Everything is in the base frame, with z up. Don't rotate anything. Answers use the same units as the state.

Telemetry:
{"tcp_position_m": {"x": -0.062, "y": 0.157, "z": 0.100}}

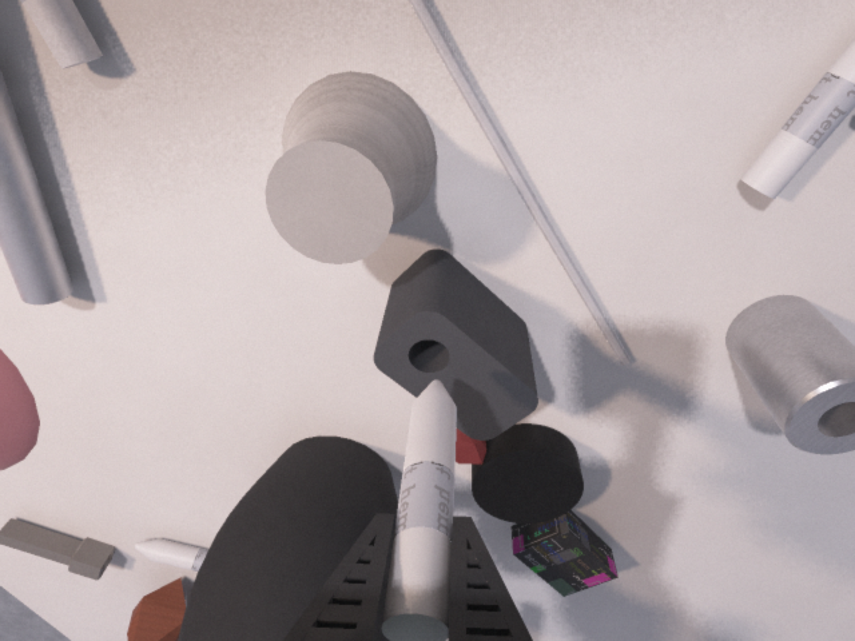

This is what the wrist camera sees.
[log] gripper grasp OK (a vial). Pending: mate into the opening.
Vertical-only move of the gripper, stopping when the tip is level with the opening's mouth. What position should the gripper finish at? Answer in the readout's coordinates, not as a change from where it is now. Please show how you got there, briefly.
Now at {"x": -0.062, "y": 0.157, "z": 0.100}
Move by {"x": 0.000, "y": 0.000, "z": -0.016}
x: -0.062 + 0.000 = -0.062
y: 0.157 + 0.000 = 0.157
z: 0.100 - 0.016 = 0.084
So: {"x": -0.062, "y": 0.157, "z": 0.084}
